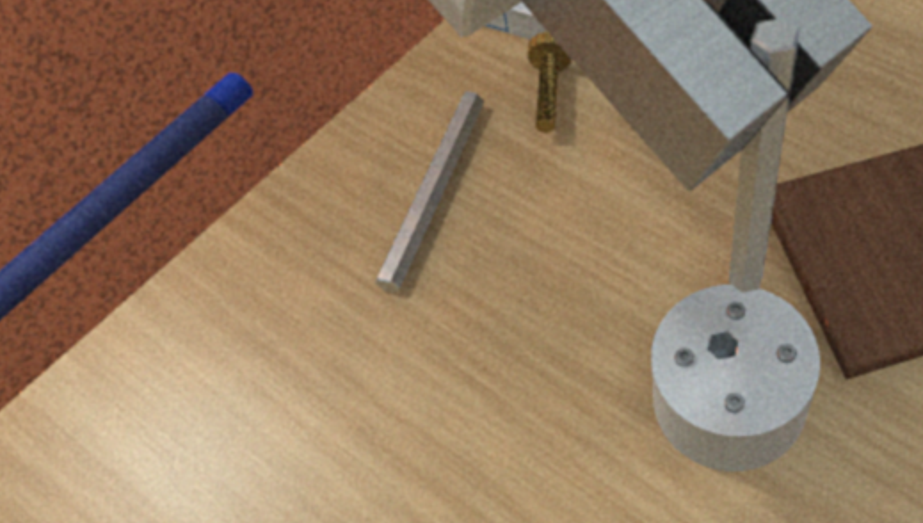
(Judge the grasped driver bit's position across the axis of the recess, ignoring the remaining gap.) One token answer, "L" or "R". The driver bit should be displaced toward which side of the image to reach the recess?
L
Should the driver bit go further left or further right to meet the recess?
left
